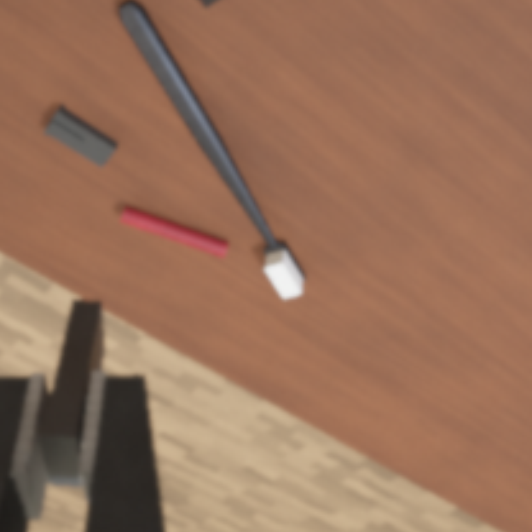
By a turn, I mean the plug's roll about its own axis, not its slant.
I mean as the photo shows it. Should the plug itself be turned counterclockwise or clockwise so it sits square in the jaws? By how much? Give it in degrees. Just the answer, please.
counterclockwise, 4.6°

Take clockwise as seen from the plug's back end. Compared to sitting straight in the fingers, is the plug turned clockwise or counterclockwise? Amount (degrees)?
clockwise, 4.6°
